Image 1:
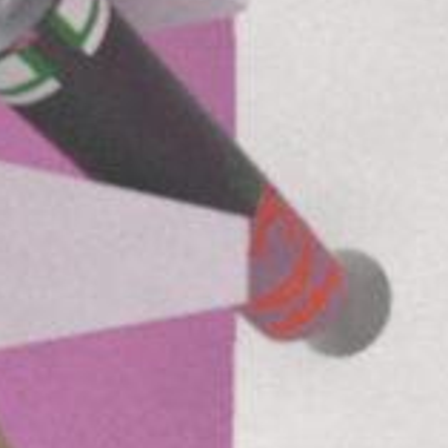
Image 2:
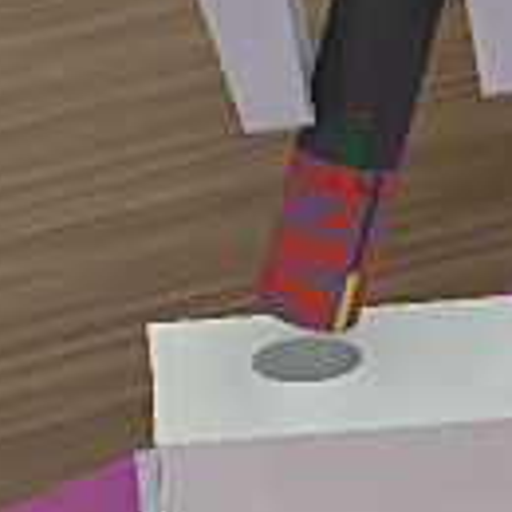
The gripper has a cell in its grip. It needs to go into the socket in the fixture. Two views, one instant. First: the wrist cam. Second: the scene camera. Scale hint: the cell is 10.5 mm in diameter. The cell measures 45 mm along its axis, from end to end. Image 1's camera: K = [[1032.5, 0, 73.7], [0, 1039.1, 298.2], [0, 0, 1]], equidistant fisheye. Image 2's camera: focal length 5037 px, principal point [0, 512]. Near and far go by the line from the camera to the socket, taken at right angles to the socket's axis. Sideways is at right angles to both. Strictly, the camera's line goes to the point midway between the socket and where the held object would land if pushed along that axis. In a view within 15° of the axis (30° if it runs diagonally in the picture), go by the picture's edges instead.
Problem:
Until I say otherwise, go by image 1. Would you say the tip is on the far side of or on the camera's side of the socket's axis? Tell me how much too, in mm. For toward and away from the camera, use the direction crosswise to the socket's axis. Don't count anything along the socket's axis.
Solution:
2.8 mm to the far side
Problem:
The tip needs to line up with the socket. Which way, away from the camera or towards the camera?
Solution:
towards
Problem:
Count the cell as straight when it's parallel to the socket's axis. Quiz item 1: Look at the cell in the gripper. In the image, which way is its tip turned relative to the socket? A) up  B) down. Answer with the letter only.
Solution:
B
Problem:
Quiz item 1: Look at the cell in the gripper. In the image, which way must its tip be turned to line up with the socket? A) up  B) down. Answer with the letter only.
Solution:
A
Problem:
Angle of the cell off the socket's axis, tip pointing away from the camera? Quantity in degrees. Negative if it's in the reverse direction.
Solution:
-9
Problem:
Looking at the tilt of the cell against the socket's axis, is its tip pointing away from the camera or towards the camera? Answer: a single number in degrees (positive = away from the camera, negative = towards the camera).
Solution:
-9
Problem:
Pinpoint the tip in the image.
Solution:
[297, 295]
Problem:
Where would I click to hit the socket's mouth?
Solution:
[340, 302]
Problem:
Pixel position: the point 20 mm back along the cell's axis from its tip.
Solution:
[190, 185]
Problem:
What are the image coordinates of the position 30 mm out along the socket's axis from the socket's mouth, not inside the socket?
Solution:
[179, 233]
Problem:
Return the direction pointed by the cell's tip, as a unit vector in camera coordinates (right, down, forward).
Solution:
[0.60, 0.45, 0.66]
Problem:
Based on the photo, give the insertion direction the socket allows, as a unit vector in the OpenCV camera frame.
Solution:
[0.61, 0.17, 0.77]
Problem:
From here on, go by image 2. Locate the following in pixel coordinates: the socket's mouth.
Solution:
[306, 359]
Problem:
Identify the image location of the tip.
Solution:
[305, 312]
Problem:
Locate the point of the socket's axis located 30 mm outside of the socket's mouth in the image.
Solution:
[290, 72]
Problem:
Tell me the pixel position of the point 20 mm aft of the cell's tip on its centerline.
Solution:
[355, 124]
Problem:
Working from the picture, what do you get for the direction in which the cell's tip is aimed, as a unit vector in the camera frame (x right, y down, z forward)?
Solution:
[-0.22, 0.89, 0.39]
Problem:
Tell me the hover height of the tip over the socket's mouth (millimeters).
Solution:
3.8
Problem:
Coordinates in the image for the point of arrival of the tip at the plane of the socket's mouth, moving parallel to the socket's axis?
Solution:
[307, 347]
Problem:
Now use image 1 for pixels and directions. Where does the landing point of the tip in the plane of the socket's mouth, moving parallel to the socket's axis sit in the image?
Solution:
[314, 302]
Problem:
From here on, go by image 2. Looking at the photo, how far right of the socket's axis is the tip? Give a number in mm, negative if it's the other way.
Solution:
+0.1
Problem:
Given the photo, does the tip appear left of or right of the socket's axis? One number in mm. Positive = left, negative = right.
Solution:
-0.1
